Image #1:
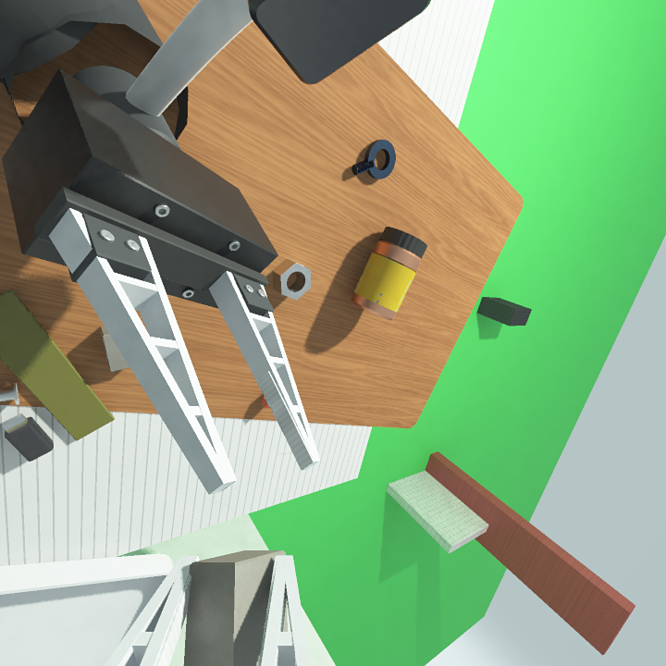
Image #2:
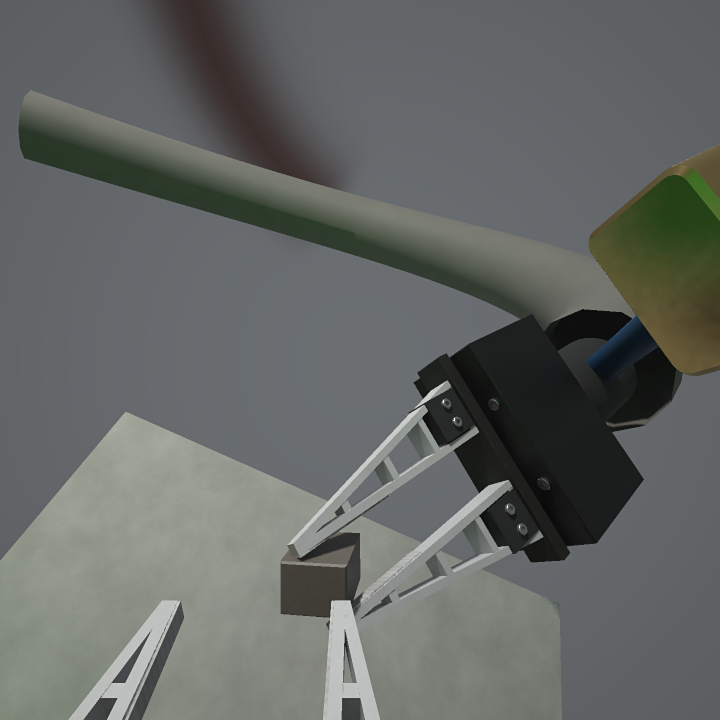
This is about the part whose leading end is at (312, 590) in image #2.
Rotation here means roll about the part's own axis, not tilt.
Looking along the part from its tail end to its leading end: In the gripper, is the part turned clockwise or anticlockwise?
anticlockwise

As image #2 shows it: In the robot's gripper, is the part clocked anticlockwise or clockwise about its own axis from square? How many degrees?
30 degrees clockwise

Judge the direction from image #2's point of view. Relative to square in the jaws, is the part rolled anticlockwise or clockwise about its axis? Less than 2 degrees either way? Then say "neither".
clockwise
